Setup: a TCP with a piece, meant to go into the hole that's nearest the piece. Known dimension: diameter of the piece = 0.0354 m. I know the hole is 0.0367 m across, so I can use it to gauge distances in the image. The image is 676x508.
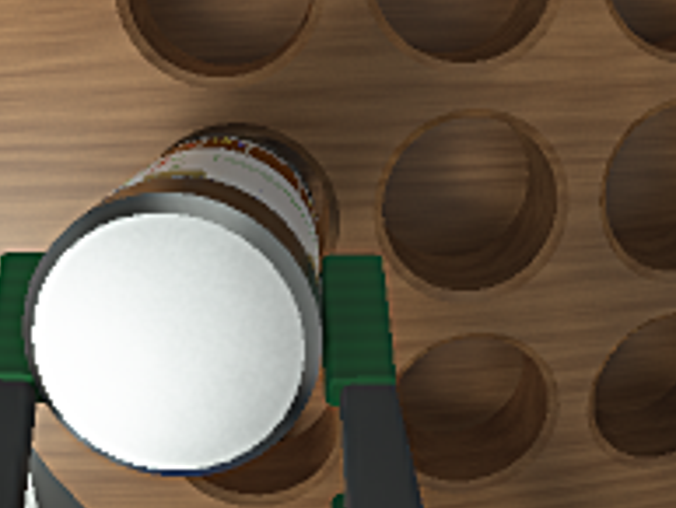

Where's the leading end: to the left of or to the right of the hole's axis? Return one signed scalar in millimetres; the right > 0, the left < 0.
-2
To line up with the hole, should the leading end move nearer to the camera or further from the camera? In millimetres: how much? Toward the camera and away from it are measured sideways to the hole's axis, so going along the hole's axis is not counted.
Further, 1 mm
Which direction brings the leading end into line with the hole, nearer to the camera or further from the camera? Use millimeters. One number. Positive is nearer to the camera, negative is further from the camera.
-1
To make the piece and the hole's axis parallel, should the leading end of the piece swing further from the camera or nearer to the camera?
Nearer
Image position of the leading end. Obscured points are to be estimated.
[225, 222]
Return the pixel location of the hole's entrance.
[237, 223]
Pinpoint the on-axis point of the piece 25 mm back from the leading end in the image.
[211, 251]
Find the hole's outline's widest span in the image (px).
183 px
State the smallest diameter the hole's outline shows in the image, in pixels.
174 px
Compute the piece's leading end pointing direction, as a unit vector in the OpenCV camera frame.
[0.07, -0.12, 0.99]
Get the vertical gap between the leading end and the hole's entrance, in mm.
3 mm
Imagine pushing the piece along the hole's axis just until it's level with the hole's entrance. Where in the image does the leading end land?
[226, 218]
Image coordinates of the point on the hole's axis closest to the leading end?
[236, 228]
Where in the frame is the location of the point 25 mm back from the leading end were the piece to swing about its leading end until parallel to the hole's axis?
[215, 264]
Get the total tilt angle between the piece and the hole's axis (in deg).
5°
